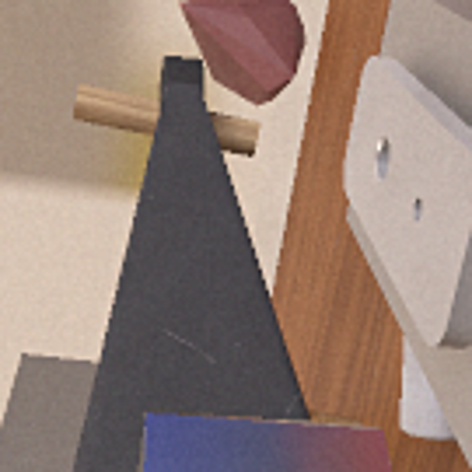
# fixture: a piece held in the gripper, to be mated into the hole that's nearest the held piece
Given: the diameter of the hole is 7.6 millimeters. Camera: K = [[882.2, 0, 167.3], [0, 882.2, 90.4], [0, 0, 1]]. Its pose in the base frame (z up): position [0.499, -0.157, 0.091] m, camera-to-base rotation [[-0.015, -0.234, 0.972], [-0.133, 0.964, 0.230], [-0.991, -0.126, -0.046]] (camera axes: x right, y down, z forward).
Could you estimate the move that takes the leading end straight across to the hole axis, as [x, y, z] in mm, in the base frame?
[-0.5, 0.6, 0.0]
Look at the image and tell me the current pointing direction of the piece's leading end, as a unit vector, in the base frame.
[-0.05, 0.08, -1.00]
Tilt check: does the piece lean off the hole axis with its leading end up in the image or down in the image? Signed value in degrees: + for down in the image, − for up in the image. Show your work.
Leading end at (255, 139)
30 mm back along its center line: (95, 105)
If it were straight, that would be at (92, 119)
The difference has a component of 14.1 px up in the image
At about 5.49 px/mm, that's 14.1 / 5.49 = 2.6 mm
Its tail end leans asin(2.6 / 30) = 5° that way, so its leading end points down in the image
Answer: 5
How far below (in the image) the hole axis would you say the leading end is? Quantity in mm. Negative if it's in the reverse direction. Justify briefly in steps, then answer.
Leading end at (255, 139), hole at (382, 159)
Gap along the axis ≈ 23.7 mm
Pushed straight in, it lands at (382, 155)
Its miss has a component of 3.7 px up in the image
Scale that way ≈ 5.43 px/mm
Offset = 3.7 / 5.43 = 0.7 mm
Answer: -0.7
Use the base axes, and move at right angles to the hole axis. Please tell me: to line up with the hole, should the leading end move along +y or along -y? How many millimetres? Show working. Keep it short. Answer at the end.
Move down in the image ≈ 0.7 mm, along [-0.27, 0.96, 0.00]
Move farther from the camera ≈ -0.3 mm, along [0.96, 0.27, 0.00]
y: 0.7 × 0.96 + -0.3 × 0.27 = 0.6 mm
Answer: +y, 0.6 mm
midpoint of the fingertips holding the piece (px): (177, 105)
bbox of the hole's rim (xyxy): [375, 138, 388, 179]
